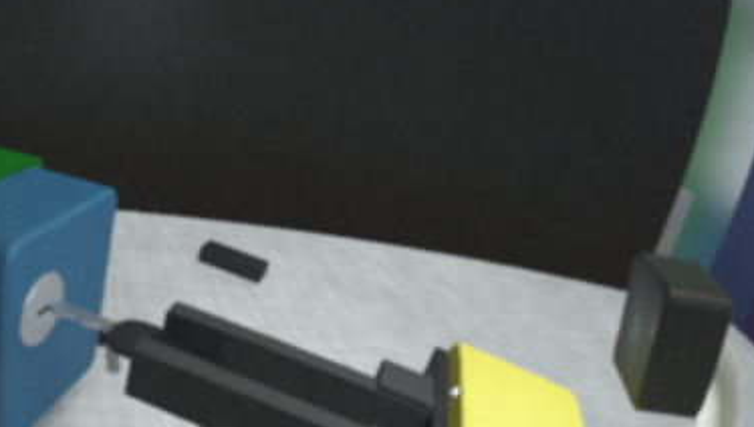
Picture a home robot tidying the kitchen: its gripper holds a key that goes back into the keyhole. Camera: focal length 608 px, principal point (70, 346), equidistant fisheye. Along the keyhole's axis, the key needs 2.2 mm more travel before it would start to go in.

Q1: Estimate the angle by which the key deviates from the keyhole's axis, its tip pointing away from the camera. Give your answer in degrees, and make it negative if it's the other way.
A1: 0

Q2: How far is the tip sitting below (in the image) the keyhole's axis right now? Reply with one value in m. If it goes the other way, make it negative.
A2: -0.0027

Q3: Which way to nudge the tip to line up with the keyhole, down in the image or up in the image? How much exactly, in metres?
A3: down, 0.0027 m

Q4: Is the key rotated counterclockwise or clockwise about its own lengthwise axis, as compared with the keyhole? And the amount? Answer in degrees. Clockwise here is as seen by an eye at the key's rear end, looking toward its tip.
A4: Can't tell exactly from this view: probably between 29° clockwise and 14° counterclockwise. I'd look again from closer, or from another side.

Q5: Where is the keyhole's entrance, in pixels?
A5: (43, 310)

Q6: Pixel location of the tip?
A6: (50, 305)

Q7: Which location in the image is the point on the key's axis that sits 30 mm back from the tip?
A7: (121, 333)

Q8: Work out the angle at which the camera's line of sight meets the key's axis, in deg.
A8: 65°

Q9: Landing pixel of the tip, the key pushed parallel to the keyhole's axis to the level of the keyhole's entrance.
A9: (45, 303)
